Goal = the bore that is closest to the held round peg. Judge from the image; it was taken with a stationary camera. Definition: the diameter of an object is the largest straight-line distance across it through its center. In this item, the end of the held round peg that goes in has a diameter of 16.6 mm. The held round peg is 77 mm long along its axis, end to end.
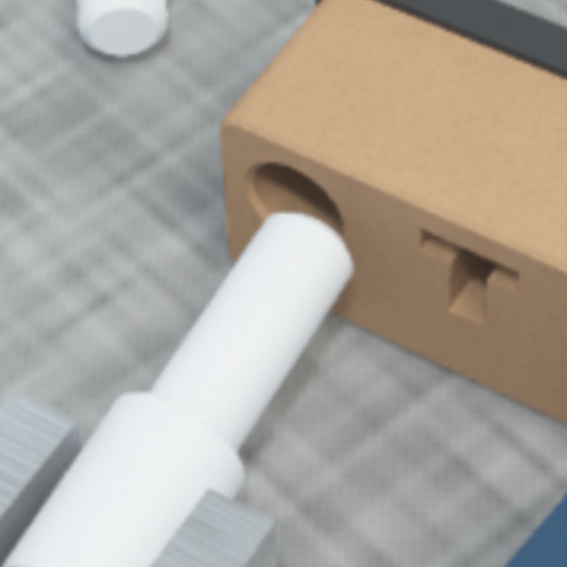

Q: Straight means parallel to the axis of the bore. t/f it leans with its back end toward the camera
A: false
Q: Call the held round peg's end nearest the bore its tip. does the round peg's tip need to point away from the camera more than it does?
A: yes
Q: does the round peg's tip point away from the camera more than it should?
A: no
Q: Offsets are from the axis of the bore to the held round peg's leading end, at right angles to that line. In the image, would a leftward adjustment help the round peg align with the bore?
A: Yes
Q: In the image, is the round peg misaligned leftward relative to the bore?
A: No
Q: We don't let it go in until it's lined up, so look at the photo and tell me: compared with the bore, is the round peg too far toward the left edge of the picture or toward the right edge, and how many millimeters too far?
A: Toward the right edge, 6.0 mm
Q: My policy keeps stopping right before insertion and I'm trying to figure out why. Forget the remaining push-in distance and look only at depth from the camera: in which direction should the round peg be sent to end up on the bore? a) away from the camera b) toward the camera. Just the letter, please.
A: a
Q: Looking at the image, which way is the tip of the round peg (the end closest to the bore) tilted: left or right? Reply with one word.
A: left
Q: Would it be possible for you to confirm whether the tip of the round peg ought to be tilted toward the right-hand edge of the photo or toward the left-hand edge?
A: It ought to be tilted toward the right-hand edge.
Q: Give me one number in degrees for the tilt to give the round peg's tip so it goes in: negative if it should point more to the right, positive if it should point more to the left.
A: -4°
